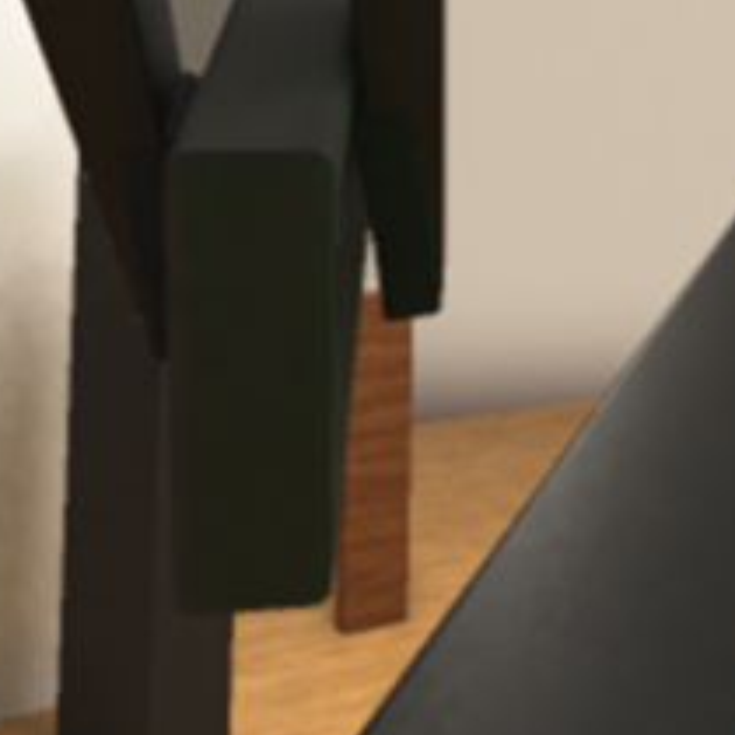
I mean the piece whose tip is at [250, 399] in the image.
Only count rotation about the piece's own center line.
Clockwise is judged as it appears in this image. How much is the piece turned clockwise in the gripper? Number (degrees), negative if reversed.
+7.6
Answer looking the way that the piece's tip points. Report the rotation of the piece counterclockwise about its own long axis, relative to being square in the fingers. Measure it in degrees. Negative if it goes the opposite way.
+7.6
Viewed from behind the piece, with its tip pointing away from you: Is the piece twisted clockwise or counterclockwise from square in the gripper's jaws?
Counterclockwise
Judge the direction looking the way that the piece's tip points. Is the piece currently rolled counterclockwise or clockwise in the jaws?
Counterclockwise
